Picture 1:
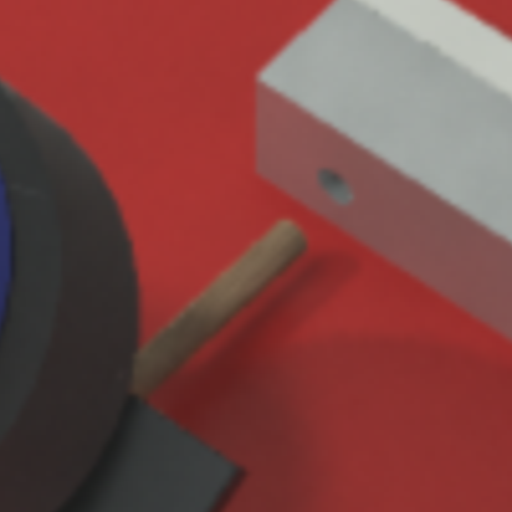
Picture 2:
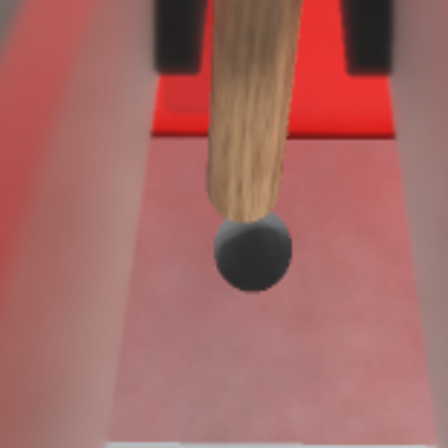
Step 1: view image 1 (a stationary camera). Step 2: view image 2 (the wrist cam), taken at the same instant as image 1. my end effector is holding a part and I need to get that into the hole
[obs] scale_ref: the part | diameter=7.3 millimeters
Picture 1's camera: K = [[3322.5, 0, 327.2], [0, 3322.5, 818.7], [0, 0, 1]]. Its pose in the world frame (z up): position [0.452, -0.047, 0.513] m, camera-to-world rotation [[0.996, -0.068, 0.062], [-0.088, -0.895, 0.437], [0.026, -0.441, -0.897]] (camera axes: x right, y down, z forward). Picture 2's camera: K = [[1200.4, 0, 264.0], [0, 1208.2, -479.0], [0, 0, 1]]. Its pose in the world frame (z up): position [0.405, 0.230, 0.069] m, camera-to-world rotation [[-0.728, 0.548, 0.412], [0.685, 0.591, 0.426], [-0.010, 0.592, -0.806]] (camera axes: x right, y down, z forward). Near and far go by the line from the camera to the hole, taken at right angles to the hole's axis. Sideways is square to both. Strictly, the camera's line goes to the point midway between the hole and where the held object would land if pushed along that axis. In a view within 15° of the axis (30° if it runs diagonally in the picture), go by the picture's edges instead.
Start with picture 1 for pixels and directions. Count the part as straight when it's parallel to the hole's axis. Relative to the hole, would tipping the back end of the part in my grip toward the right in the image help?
Yes
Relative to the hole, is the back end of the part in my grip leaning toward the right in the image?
No
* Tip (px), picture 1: x=293, y=235
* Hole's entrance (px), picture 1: x=335, y=186
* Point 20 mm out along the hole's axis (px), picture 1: x=267, y=255
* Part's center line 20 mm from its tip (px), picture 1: x=220, y=302
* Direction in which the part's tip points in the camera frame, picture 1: [0.66, -0.67, 0.35]
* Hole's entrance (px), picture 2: x=252, y=248
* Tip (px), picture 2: x=243, y=183
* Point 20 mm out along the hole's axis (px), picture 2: x=251, y=153
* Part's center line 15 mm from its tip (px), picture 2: x=250, y=103
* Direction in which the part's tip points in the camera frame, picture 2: [-0.05, 0.80, 0.59]
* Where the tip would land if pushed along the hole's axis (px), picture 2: x=245, y=245
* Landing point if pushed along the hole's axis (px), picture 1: x=338, y=189
